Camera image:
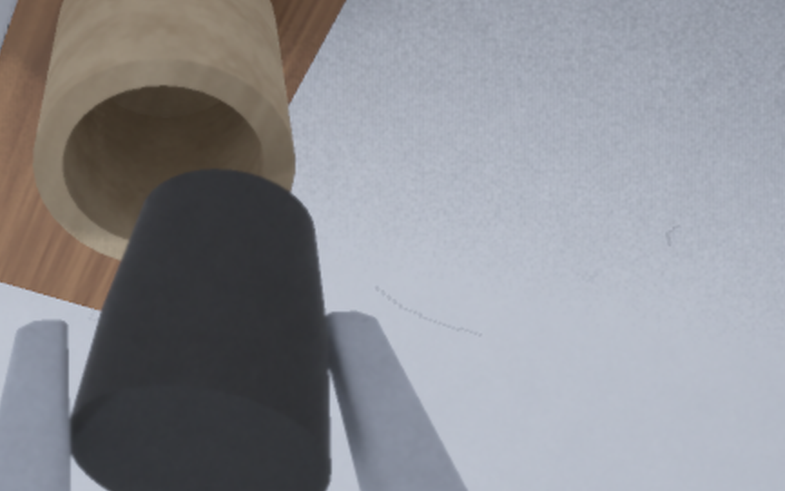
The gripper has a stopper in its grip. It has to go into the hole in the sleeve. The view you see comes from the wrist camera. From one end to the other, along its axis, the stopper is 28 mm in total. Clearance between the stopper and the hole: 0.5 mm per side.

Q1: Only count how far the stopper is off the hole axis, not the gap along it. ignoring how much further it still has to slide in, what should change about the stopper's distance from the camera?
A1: make it closer
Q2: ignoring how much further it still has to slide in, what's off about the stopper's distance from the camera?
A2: it's too far
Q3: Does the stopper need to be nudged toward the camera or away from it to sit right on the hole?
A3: Toward it
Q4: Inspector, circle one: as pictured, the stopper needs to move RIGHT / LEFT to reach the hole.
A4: Left
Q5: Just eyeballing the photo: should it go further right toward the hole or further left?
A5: It should go further left.
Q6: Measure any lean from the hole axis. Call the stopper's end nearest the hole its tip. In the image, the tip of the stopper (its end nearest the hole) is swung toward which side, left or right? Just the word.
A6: right
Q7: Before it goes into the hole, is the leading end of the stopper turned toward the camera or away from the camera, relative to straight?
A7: toward
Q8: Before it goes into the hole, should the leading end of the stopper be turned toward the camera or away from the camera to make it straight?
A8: away
